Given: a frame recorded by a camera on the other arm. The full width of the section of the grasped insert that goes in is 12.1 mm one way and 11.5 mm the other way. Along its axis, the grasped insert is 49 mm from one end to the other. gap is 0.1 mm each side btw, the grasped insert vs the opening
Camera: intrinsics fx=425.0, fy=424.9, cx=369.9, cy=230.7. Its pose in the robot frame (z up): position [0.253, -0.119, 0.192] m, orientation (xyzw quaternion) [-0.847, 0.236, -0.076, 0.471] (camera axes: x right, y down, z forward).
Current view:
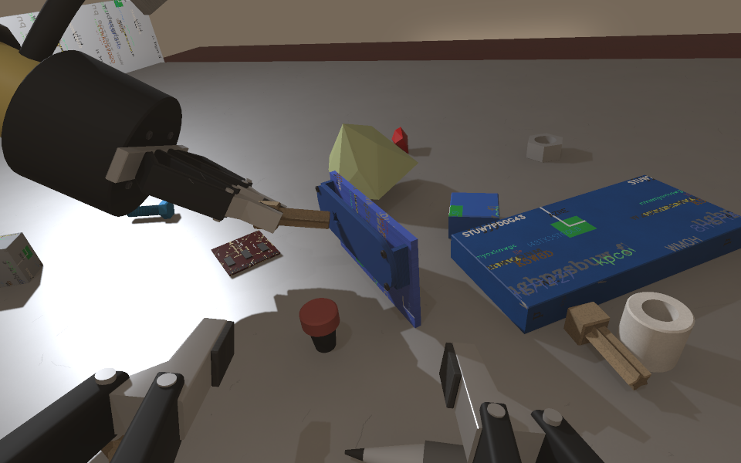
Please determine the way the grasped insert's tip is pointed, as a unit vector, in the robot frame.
[0.89, -0.41, -0.22]
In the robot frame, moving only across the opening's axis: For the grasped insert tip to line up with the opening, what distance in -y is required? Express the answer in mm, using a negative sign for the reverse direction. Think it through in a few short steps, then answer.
Move down in the image ≈ 0.8 mm, along [0.00, -0.53, -0.85]
Move away from the camera ≈ -1.4 mm, along [0.00, 0.85, -0.53]
y: 0.8 × -0.53 + -1.4 × 0.85 = -1.6 mm
Answer: +1.6
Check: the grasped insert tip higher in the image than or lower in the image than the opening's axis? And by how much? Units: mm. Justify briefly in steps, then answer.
Tip at (329, 219), opening at (336, 218)
Gap along the axis ≈ 4.0 mm
Pushed straight in, it lands at (335, 217)
Its miss has a component of 1.3 px up in the image
Scale that way ≈ 1.49 px/mm
Offset = 1.3 / 1.49 = 0.9 mm
Answer: Higher, 0.9 mm
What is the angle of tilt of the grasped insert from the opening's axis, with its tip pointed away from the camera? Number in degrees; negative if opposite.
-15
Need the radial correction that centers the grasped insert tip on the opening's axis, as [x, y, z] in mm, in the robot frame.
[0.0, -1.6, 0.0]
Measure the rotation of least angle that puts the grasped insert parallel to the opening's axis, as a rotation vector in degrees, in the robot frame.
[0, -13, 25]
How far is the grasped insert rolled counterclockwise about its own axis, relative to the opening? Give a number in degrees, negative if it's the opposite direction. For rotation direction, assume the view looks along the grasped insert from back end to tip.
+18
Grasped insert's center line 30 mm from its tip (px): (284, 216)
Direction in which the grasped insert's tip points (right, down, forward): [0.99, 0.07, 0.12]
